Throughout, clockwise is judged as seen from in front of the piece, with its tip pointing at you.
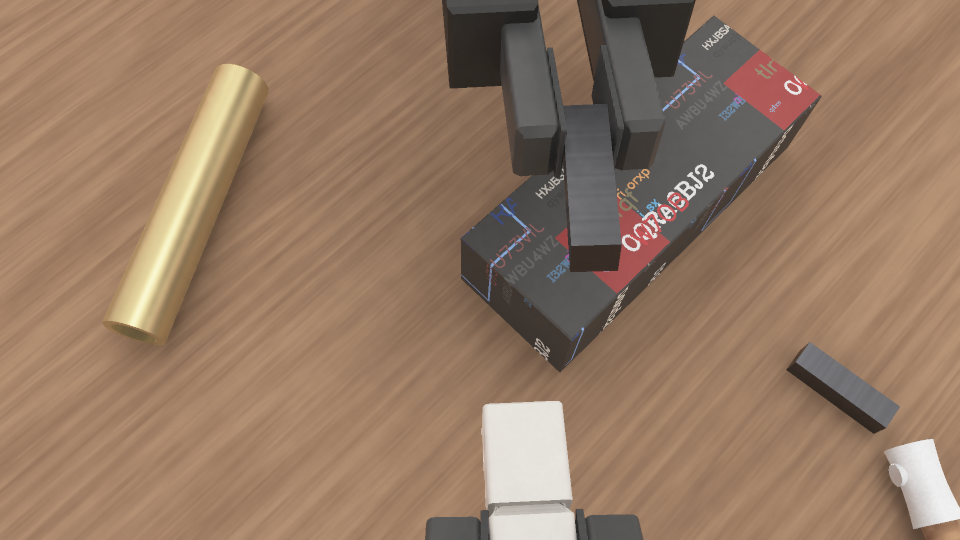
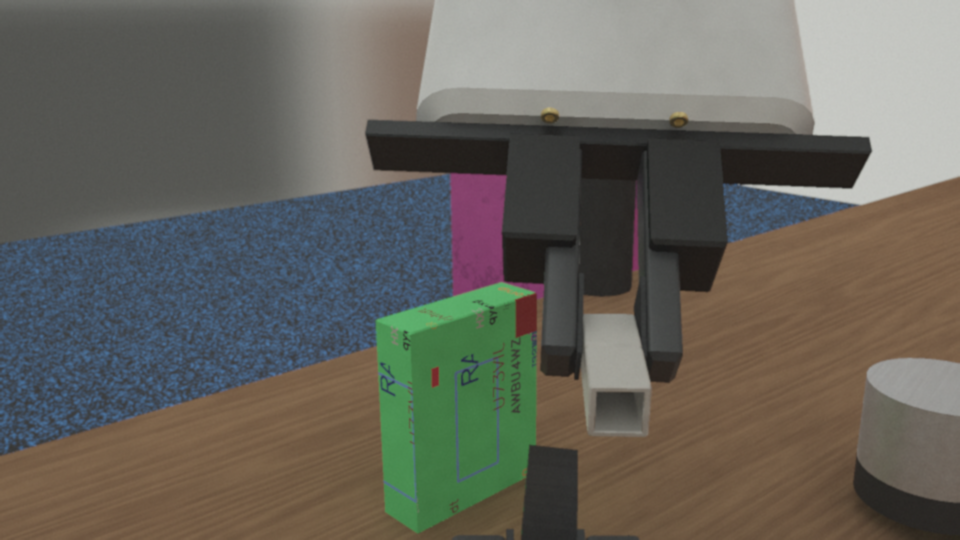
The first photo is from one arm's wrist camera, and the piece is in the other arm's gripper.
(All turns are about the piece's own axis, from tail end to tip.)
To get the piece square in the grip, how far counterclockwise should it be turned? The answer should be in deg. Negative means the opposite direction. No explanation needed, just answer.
-4
